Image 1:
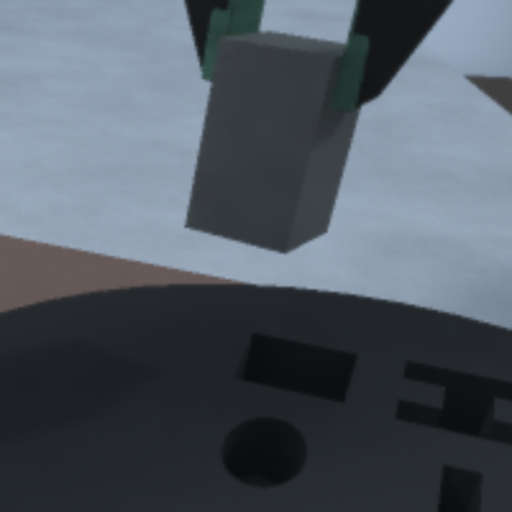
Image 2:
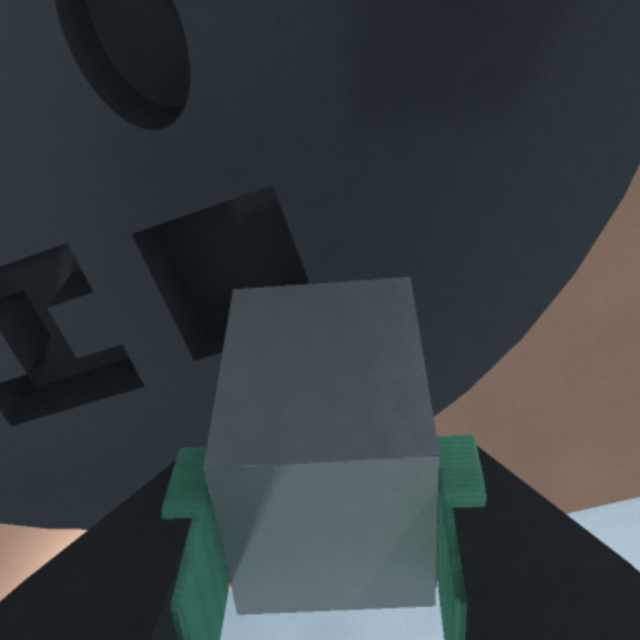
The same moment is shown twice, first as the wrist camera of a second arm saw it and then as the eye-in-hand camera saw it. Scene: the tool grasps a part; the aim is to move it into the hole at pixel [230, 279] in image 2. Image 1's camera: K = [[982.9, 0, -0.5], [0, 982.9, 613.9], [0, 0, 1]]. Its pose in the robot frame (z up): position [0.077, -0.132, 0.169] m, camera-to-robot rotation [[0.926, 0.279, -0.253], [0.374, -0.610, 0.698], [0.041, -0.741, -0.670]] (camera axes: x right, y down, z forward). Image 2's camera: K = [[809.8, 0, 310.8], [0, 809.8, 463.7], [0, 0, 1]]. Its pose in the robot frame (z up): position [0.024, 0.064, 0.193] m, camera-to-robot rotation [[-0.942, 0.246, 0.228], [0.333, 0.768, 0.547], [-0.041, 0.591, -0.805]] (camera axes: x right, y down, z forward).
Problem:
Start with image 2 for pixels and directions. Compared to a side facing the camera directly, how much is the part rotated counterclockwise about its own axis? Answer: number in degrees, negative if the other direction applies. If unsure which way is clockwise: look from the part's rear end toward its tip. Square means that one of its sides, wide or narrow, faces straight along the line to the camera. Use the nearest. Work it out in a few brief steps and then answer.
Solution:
Across its tip, its midline runs from (245,362) to (410,351)
Square to the camera, that would run from (244,357) to (410,356)
So it's rolled about 4° counterclockwise
Final answer: 4
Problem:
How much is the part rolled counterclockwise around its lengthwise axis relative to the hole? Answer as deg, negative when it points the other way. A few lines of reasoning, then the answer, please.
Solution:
Across its tip, its midline runs from (245,362) to (410,351)
Matched to the hole, that would run from (251,379) to (407,333)
So it's rolled about 15° clockwise
Final answer: -15
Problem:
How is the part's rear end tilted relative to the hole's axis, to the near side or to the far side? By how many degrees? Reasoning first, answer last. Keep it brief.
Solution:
If it were straight, the part would be seen about 29° from end-on
It's seen about 34° from end-on
Its rear end leans 34 - 29 = 5° to the far side, so its tip points to the near side
Final answer: far side, 5°
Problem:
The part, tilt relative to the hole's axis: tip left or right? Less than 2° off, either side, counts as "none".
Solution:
left
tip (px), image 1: (256,230)
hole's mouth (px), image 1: (296,366)
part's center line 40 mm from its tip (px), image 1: (298,48)
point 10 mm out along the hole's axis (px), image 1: (306,330)
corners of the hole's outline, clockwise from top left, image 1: (253,332), (358,354), (344,403), (231,378)
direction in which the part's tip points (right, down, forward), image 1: [-0.08, 0.79, 0.60]
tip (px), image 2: (327,357)
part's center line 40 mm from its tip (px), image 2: (328,536)
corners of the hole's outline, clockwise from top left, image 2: (131,234), (272,184), (324,321), (193,361)
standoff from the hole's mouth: 30.0 mm
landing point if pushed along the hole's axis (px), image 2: (331,281)
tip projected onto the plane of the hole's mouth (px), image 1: (232,341)
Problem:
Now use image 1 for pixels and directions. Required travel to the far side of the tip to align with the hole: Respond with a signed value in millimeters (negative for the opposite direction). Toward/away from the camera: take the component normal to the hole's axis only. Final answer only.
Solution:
-8.0
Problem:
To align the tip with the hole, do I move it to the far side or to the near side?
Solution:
near side
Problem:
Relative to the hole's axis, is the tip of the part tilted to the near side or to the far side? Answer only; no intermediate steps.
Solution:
near side
